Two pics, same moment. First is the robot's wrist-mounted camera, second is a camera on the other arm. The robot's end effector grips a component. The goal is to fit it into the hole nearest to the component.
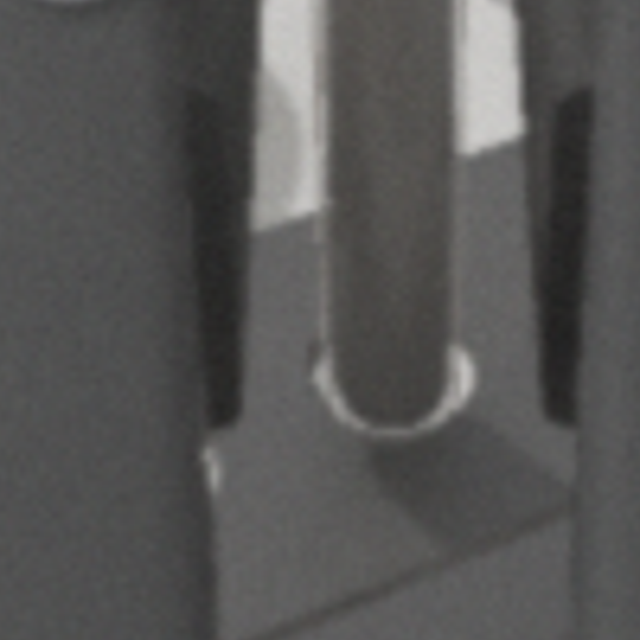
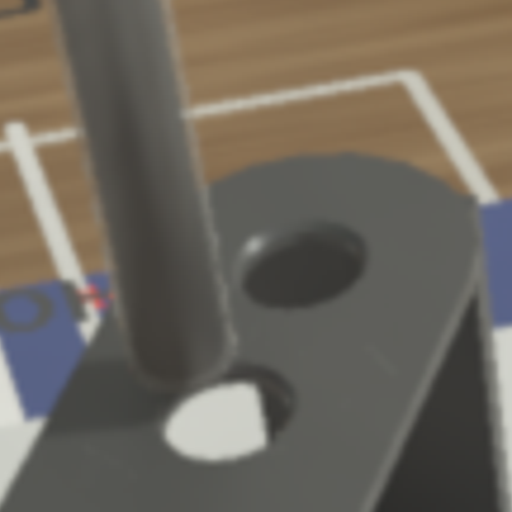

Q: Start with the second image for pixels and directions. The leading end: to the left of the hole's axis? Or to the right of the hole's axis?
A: Left
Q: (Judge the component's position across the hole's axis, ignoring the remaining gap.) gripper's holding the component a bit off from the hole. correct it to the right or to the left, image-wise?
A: to the right
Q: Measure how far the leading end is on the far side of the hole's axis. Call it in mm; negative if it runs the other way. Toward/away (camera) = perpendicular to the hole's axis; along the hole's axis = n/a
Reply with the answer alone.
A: 4.1
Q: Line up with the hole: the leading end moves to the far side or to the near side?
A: Near side
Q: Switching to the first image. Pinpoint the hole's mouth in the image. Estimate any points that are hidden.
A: (394, 363)
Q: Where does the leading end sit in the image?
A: (391, 395)
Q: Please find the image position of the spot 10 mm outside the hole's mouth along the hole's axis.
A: (395, 262)
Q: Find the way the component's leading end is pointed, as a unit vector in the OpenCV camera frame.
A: [0.01, 0.82, 0.58]
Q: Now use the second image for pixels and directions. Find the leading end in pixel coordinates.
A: (183, 362)
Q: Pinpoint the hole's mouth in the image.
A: (225, 410)
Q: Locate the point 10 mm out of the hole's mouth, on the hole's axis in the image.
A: (206, 312)
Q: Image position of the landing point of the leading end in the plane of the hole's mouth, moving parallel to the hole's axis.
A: (188, 386)
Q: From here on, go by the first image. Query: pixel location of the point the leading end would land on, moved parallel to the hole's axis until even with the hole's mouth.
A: (391, 420)
